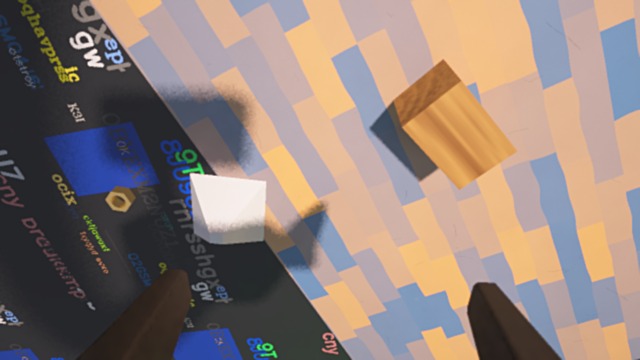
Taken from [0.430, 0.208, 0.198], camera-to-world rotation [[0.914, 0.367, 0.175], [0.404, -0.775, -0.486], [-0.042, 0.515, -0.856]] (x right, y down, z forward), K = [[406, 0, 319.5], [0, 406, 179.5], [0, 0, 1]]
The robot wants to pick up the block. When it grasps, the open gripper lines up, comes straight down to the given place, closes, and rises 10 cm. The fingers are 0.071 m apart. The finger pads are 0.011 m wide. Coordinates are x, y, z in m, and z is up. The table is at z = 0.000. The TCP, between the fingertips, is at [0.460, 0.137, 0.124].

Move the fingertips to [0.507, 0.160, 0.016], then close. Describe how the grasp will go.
It's held firmly, and lifts cleanly.

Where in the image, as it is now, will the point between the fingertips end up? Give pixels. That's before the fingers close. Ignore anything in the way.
[443, 121]

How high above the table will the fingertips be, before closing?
0.016 m

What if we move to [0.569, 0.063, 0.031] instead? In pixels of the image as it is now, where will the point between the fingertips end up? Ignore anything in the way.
[449, 312]

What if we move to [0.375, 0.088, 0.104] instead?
[22, 257]
